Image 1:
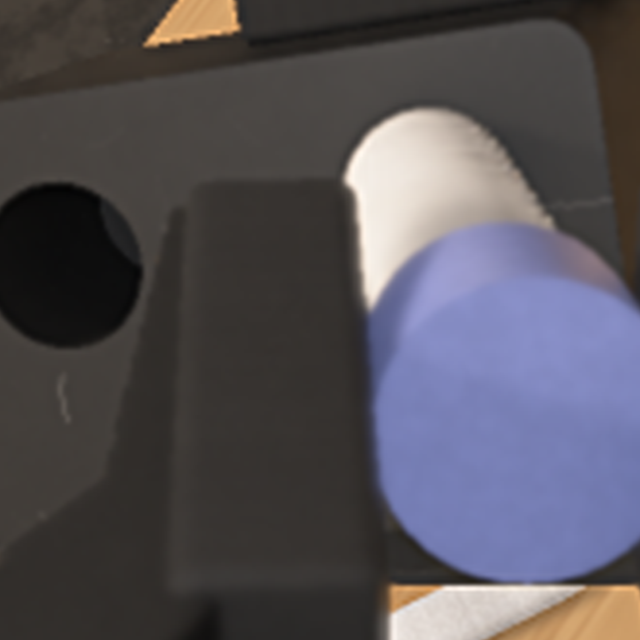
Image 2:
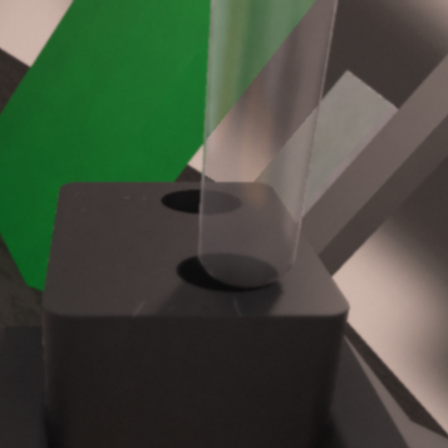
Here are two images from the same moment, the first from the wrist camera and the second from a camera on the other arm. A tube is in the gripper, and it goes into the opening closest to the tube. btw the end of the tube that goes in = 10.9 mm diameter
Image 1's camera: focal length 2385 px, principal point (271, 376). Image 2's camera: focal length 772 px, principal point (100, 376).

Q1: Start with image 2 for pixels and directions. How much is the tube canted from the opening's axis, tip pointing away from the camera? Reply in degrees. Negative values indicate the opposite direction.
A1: 15
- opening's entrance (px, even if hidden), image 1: (435, 217)
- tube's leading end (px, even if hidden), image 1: (428, 191)
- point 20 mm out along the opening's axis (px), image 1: (368, 279)
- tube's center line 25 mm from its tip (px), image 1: (462, 271)
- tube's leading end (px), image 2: (245, 259)
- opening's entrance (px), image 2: (227, 271)
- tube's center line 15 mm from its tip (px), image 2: (258, 139)
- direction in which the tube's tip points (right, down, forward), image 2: [0.05, 0.70, 0.71]
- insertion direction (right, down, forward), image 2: [0.00, 0.86, 0.50]
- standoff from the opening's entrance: 1.5 mm
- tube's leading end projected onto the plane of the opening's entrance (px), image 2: (244, 272)
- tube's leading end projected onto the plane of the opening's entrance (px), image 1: (433, 187)

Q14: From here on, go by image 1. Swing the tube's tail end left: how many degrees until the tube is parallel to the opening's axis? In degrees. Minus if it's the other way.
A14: 15

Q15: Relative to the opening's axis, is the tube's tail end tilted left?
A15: no
